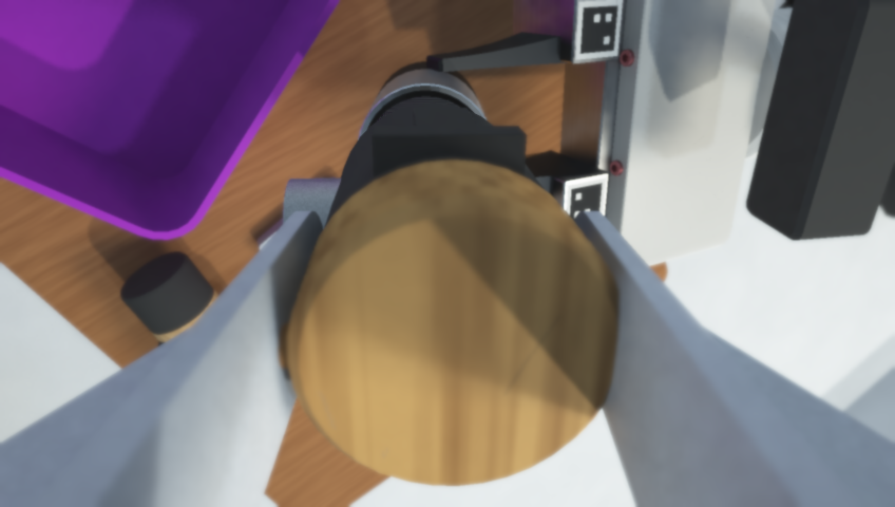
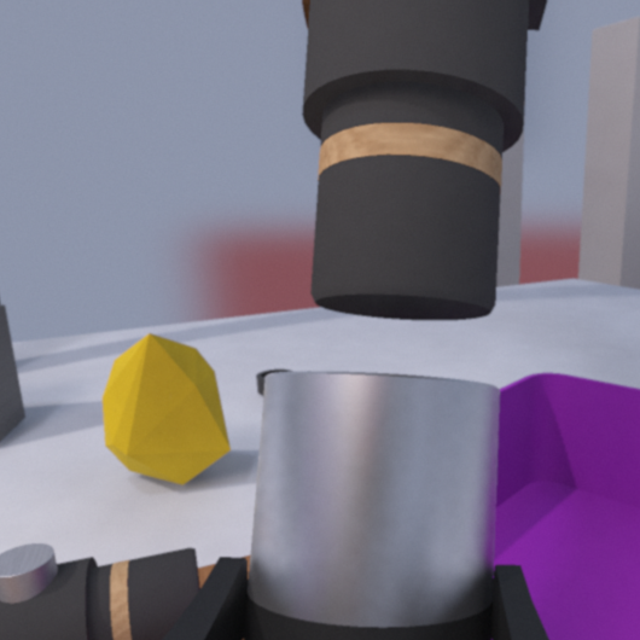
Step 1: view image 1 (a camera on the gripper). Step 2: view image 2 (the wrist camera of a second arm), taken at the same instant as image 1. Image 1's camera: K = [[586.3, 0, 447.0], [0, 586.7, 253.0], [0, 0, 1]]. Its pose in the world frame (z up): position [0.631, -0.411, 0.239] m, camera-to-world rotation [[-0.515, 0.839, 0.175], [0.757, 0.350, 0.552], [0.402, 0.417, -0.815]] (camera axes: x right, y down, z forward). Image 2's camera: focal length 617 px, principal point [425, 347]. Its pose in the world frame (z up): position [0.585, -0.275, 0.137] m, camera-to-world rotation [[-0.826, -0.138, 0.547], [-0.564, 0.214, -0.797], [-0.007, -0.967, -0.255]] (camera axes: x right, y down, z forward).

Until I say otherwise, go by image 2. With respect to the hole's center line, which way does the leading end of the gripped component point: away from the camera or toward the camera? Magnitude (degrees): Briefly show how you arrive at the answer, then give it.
Leading end at [403, 309]
30 mm back along its center line: [413, 116]
If it were straight, that would be at [413, 121]
The difference has a component of 5.0 px toward the camera
At about 3.19 px/mm, that's 5.0 / 3.19 = 1.6 mm
Its rear end leans asin(1.6 / 30) = 3° that way, so its leading end points away from the camera
=> away, 3°
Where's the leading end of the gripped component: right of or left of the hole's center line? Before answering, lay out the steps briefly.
Leading end at [403, 309], hole at [383, 382]
Gap along the axis ≈ 11.2 mm
Pushed straight in, it lands at [399, 383]
Its miss has a component of 15.3 px right
Scale that way ≈ 6.76 px/mm
Offset = 15.3 / 6.76 = 2.3 mm
=> right
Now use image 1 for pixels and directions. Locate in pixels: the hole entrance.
[426, 155]
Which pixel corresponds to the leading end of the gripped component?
[426, 157]
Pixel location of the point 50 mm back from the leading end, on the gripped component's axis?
[440, 241]
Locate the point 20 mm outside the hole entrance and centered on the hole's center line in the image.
[425, 178]
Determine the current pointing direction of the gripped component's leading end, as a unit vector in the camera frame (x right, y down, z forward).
[-0.08, -0.40, 0.91]
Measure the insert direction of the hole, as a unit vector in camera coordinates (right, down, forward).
[-0.02, -0.41, 0.91]
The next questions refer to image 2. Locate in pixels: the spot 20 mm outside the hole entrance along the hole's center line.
[391, 251]
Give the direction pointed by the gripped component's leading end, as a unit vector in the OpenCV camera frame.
[-0.05, 1.00, -0.08]
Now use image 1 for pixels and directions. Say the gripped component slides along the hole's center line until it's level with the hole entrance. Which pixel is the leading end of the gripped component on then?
[426, 145]
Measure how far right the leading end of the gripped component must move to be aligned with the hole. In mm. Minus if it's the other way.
-0.1
